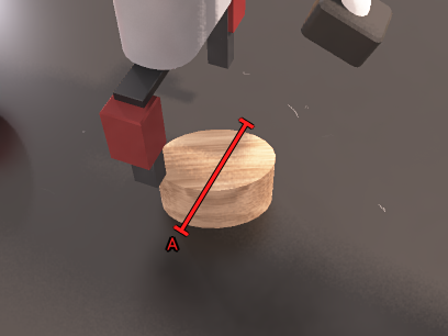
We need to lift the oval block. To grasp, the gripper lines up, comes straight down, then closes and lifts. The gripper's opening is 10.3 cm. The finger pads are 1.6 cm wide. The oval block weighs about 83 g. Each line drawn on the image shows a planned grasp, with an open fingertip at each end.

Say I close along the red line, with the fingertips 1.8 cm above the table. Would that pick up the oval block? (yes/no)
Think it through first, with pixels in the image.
Open fingertips: [181, 230] and [246, 123]
Way in: clear.
The fingers overlap it by 2.6 cm from their tips.
Width at the pads: 5.5 cm
Once gripped, the pads press on it about 5° from head-on.
Weight: about 83 g
Center of mass: [216, 179], 0.4 cm horizontally from the middle of where it's gripped
The pads can hold that.
Answer: yes
